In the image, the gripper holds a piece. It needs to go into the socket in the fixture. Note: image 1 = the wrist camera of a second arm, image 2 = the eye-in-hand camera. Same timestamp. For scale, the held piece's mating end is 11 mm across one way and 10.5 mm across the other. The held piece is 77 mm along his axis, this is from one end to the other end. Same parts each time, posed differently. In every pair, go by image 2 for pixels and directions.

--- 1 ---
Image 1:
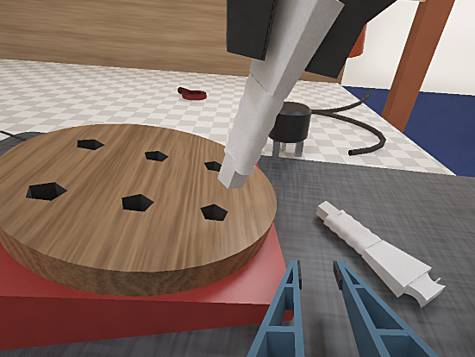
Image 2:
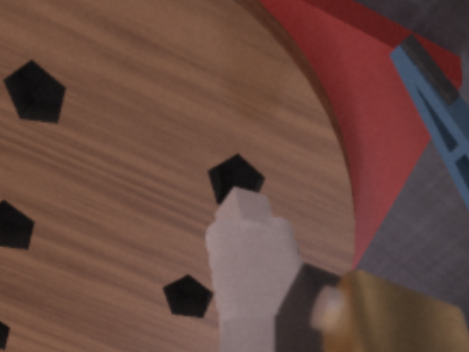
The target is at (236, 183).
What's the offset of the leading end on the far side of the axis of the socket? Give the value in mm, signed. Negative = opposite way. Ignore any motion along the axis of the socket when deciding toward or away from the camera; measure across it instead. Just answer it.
-3

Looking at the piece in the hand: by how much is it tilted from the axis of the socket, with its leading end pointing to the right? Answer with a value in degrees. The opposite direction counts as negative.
-11

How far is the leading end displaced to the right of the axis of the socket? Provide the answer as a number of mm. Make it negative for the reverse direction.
3

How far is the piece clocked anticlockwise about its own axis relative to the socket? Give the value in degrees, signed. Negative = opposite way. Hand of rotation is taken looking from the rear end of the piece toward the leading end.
23
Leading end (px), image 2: (243, 211)

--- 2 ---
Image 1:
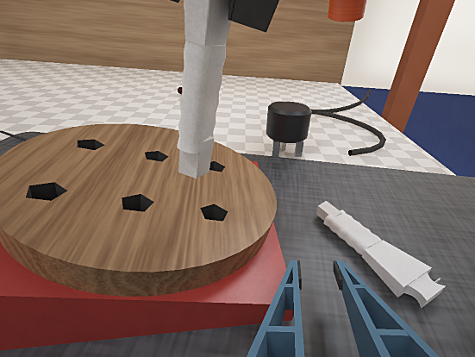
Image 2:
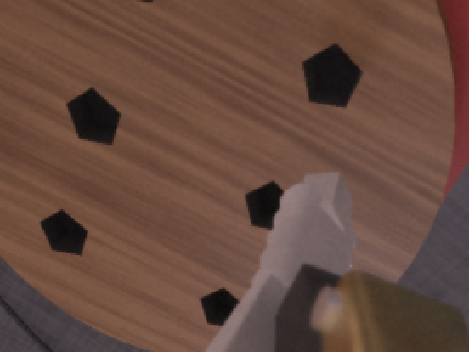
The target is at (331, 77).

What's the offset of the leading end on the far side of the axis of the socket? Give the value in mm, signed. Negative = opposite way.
13

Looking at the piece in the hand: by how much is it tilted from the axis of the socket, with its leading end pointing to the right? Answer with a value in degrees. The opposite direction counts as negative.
-1

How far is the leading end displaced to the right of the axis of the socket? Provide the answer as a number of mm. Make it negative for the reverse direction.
7

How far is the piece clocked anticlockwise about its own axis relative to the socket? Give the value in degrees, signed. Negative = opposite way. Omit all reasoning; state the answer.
-21
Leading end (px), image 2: (325, 195)

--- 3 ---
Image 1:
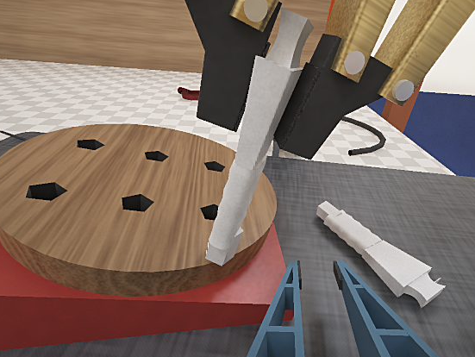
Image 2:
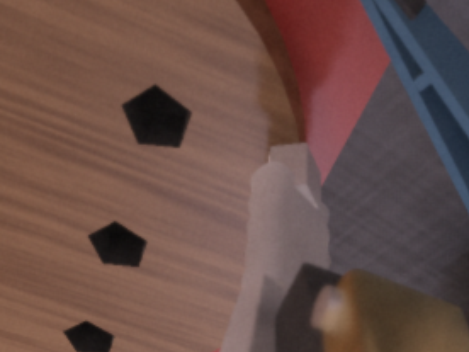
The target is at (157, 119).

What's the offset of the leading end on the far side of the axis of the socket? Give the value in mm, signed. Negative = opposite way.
4

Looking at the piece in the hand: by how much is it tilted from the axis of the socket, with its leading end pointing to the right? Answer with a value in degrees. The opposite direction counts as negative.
0

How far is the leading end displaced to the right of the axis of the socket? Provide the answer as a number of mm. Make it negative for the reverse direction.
26

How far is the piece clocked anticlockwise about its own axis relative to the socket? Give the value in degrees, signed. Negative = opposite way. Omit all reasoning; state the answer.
-24
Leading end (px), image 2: (291, 165)

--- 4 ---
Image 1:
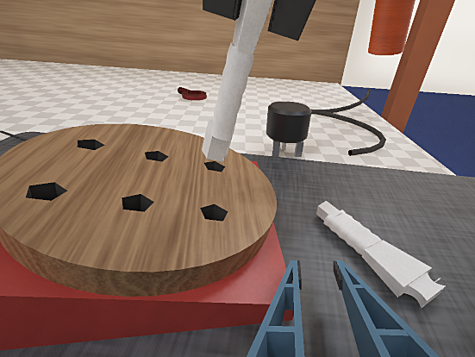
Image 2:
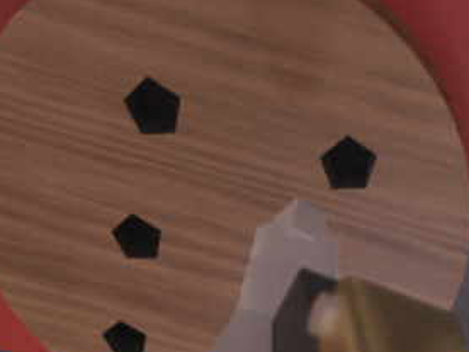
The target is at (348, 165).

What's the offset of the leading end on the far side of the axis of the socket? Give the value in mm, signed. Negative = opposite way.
3

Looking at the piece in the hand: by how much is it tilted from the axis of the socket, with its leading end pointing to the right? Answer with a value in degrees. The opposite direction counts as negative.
0

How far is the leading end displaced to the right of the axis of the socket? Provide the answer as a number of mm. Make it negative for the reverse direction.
-8

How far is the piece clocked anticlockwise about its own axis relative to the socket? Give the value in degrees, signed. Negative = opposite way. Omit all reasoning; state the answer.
2
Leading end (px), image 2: (300, 223)

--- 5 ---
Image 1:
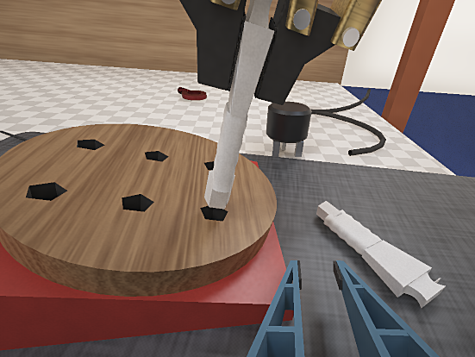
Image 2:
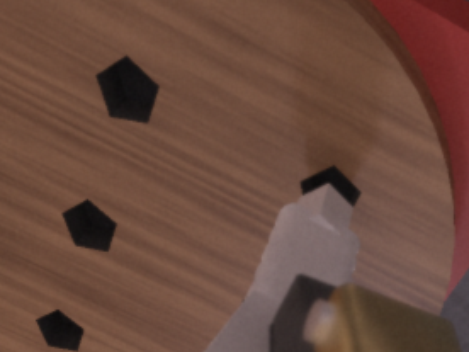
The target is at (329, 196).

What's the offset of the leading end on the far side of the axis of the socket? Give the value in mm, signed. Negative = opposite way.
0

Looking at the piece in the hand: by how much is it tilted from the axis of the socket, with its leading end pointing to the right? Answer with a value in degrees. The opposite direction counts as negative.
0

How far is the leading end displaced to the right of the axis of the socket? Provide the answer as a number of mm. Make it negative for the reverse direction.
0

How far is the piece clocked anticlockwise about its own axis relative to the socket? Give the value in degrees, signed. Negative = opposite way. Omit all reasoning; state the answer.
0
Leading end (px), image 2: (325, 209)
